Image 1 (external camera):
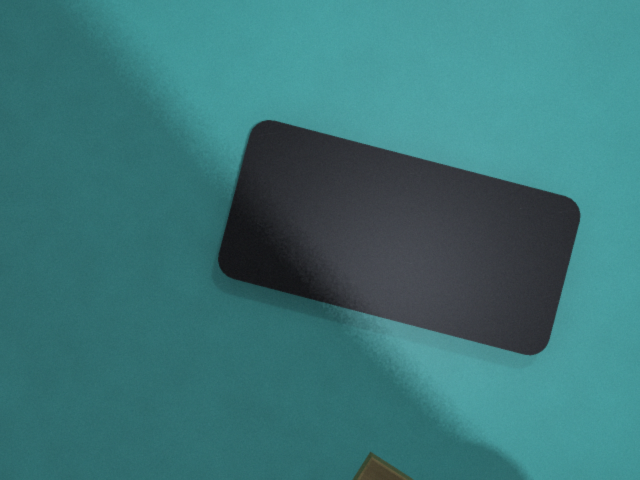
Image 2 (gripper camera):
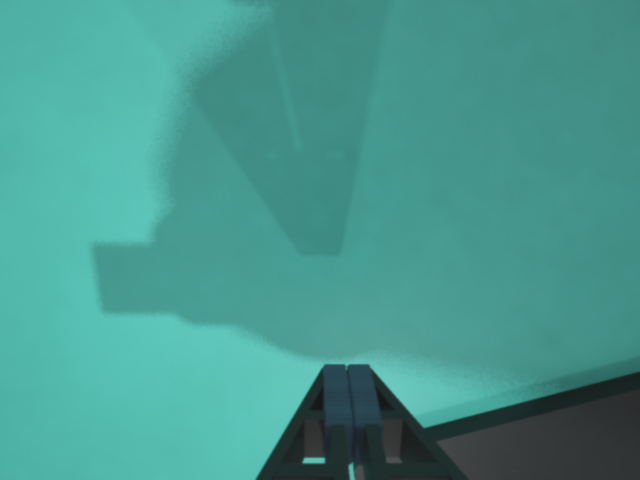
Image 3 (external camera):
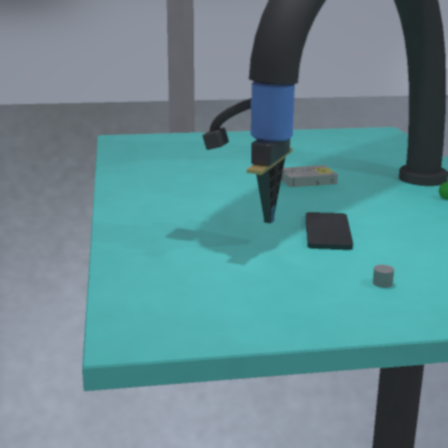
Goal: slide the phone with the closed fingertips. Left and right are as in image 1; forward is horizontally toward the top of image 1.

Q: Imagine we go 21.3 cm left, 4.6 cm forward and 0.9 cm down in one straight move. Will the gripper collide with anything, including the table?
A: No.
